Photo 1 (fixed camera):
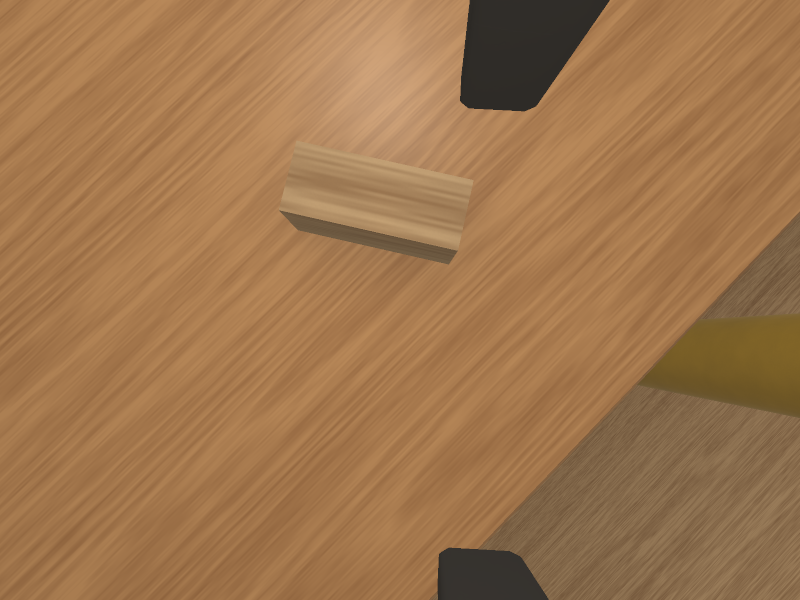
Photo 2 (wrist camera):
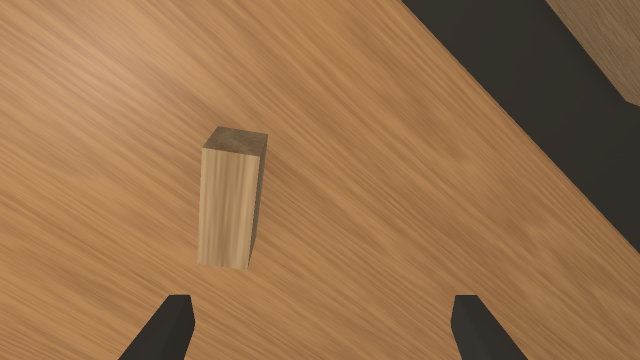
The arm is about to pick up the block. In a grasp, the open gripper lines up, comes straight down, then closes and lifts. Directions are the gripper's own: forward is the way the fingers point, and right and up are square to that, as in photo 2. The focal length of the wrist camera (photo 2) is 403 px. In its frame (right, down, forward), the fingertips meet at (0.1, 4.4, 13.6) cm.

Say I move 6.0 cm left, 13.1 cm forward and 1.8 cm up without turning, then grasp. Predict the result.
A finger catches its edge, and pushes it aside.

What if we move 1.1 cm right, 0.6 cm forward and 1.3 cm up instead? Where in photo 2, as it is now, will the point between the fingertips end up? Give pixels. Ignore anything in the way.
(355, 267)
